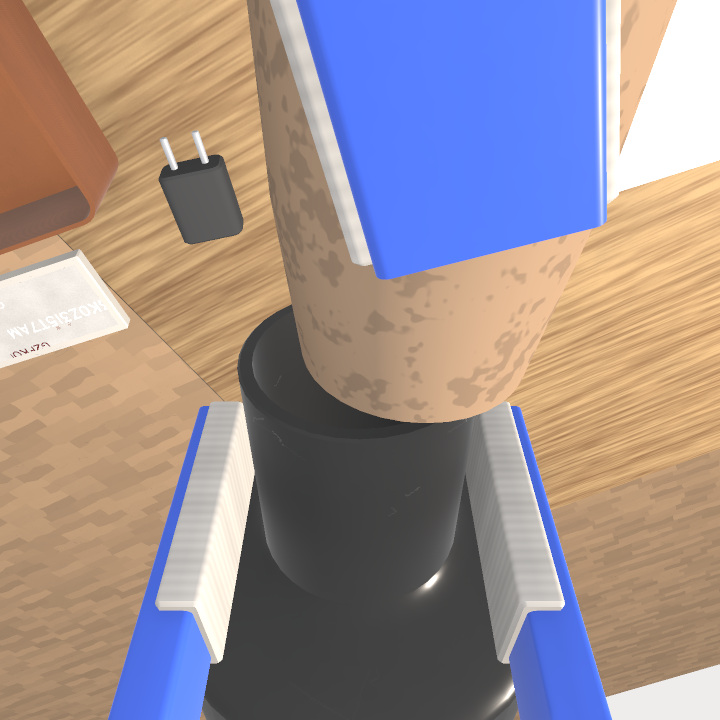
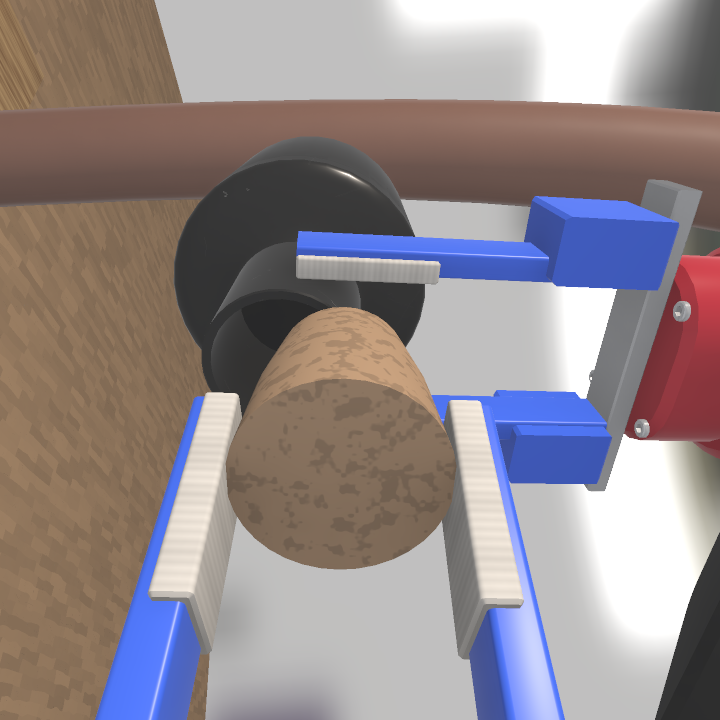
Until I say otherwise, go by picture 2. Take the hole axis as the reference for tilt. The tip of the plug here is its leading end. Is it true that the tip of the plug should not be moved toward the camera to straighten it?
No
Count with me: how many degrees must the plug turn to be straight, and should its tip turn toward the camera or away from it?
2 degrees, toward the camera.
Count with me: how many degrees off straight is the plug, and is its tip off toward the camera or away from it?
2 degrees, away from the camera.
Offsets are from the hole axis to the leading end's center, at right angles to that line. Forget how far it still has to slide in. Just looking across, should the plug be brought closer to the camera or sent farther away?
farther away
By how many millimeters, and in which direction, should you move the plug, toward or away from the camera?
7.9 mm away from the camera
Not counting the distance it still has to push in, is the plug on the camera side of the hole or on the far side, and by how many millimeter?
On the camera side, 7.9 mm.
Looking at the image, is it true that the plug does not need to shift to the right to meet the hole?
Yes
